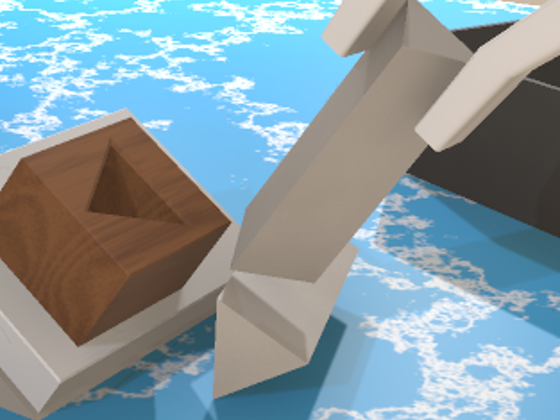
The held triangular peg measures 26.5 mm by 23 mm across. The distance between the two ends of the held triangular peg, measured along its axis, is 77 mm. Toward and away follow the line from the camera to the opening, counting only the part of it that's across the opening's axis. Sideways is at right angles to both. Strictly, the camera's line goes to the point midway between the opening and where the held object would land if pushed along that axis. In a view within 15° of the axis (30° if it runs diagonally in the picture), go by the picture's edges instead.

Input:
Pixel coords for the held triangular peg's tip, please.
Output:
(263, 253)

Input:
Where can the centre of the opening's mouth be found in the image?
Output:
(130, 190)

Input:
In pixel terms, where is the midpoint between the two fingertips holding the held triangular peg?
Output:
(391, 87)

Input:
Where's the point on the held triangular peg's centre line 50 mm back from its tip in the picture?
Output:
(370, 116)

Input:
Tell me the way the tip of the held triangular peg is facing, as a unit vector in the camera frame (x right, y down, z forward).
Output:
[-0.49, 0.73, 0.47]

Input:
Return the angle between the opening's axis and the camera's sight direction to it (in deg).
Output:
54°

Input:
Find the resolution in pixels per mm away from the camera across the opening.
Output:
2.4

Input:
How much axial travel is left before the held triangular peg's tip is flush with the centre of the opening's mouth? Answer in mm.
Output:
0 mm

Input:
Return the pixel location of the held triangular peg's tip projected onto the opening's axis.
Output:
(130, 190)

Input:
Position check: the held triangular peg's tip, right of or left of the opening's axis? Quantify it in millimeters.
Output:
Right, 36 mm

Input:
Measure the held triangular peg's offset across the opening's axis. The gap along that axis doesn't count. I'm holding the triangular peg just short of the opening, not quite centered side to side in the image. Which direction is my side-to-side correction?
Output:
Leftward.
